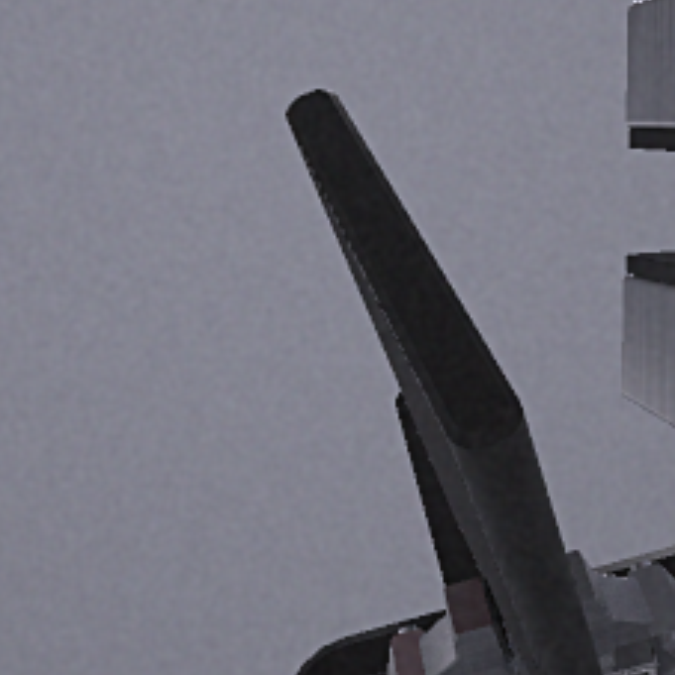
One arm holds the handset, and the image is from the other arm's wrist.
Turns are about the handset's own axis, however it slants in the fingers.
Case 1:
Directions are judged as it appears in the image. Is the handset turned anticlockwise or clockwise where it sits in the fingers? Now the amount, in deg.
Anticlockwise, 10 degrees
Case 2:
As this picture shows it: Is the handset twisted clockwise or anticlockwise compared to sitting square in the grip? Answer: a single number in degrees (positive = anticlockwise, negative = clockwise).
10
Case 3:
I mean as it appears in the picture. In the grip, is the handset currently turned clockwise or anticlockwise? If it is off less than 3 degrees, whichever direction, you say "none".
Anticlockwise
